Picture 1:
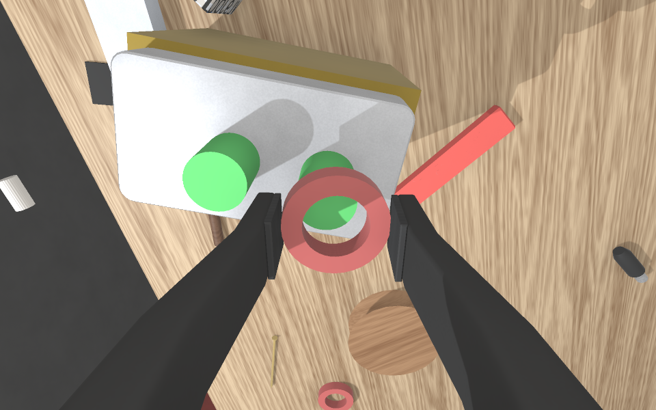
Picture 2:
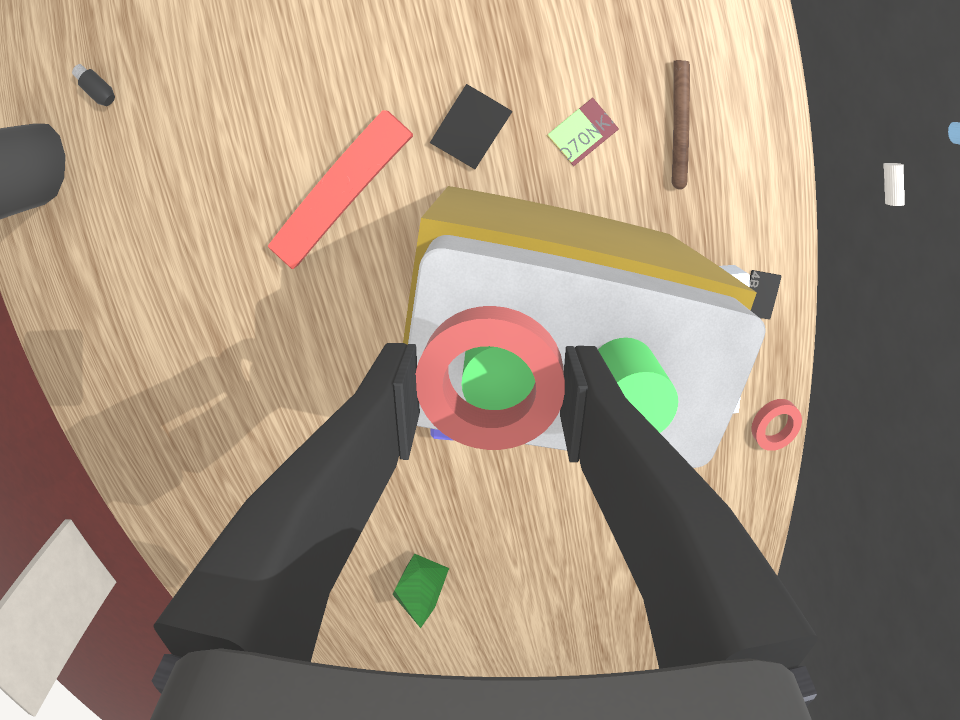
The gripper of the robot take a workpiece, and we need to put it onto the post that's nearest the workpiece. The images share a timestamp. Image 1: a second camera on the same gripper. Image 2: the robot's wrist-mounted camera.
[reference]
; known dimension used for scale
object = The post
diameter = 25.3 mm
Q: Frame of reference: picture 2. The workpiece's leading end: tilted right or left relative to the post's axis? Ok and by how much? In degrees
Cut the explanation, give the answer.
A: Right, 5°

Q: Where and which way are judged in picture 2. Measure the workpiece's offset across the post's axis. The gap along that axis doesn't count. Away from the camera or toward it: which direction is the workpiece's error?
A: Toward the camera.

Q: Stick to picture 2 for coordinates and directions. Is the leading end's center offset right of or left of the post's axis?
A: Left

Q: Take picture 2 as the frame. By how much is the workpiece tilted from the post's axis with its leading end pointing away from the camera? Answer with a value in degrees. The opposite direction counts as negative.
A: -1

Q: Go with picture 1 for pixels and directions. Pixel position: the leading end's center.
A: (334, 215)

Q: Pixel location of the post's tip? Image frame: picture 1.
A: (325, 202)

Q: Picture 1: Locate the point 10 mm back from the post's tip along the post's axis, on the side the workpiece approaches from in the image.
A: (324, 214)

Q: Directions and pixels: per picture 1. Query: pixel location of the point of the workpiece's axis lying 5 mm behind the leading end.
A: (335, 221)

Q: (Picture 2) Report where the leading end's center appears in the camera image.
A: (492, 372)

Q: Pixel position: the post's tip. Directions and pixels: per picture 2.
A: (503, 384)

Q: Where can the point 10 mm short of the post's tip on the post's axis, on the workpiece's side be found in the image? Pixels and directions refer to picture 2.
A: (504, 401)

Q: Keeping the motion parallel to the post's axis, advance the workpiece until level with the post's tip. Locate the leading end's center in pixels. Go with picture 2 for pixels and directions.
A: (492, 369)

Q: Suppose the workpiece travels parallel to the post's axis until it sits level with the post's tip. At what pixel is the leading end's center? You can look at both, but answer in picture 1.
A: (334, 213)
